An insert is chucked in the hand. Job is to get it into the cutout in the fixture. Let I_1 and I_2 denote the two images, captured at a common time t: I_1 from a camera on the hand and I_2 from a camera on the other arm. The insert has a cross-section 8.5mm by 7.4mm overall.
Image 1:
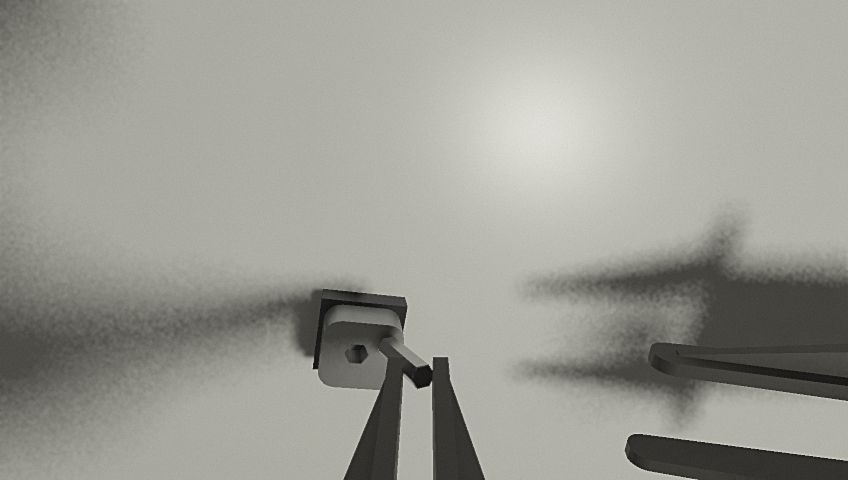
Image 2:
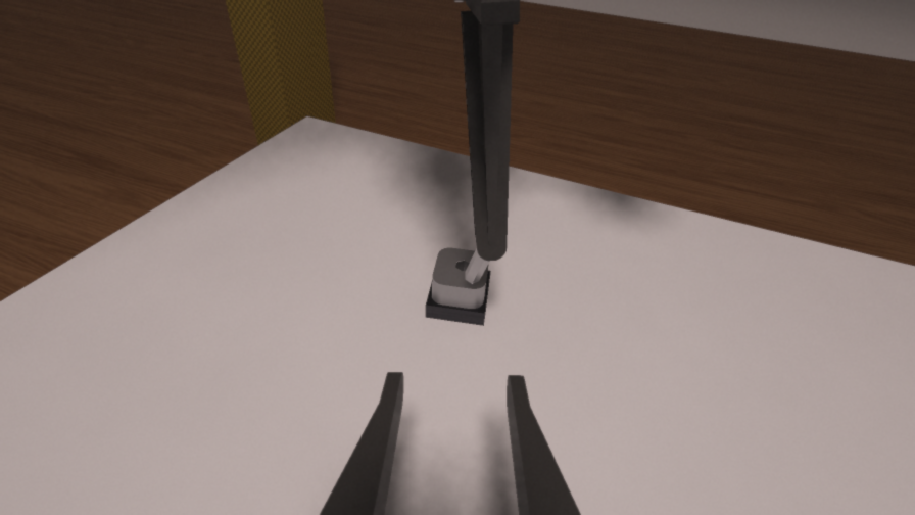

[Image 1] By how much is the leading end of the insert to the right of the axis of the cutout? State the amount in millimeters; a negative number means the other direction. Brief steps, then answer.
Leading end at (388, 346), cutout at (356, 354)
Gap along the axis ≈ 2.4 mm
Pushed straight in, it lands at (387, 343)
Its miss has a component of 32.2 px to the right
Scale that way ≈ 2.66 px/mm
Offset = 32.2 / 2.66 = 12.1 mm
Final answer: 12.1
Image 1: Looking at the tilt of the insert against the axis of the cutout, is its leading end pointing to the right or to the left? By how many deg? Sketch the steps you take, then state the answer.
Leading end at (388, 346)
30 mm back along its center line: (421, 375)
If it were straight, that would be at (396, 394)
The difference has a component of 26.6 px to the right
At about 3.15 px/mm, that's 26.6 / 3.15 = 8.4 mm
Its back end leans asin(8.4 / 30) = 16° that way, so its leading end points to the left
Final answer: 16° left
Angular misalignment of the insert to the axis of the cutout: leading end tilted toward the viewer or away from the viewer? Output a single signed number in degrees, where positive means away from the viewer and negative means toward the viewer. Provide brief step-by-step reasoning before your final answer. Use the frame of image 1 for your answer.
Leading end at (388, 346)
30 mm back along its center line: (421, 375)
If it were straight, that would be at (396, 394)
The difference has a component of 12.5 px toward the viewer
At about 2.71 px/mm, that's 12.5 / 2.71 = 4.6 mm
Its back end leans asin(4.6 / 30) = 9° that way, so its leading end points away from the viewer
Final answer: 9
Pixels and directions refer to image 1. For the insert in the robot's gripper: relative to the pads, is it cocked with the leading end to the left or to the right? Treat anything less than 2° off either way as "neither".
Left
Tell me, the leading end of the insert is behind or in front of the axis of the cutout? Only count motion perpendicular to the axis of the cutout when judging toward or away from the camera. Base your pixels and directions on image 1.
In front
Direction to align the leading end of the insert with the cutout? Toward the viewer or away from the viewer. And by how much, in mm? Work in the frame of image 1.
2.6 mm away
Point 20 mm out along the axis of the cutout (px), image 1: (358, 384)
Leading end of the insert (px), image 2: (471, 277)
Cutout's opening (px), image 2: (463, 265)
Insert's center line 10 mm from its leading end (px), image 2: (477, 266)
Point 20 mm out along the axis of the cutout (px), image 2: (466, 235)
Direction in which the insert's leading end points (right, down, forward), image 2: [-0.24, 0.55, 0.80]
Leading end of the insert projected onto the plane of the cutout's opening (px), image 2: (471, 280)
